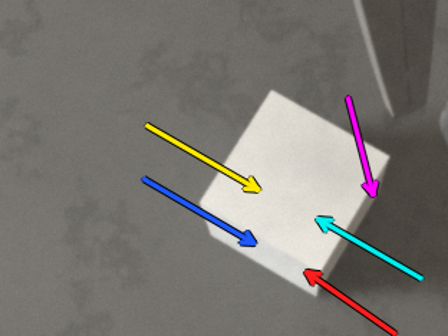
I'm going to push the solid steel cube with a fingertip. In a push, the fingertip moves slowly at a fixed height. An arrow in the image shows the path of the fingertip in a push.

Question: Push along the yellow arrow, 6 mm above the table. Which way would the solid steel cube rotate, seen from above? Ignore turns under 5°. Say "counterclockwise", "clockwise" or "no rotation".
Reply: no rotation
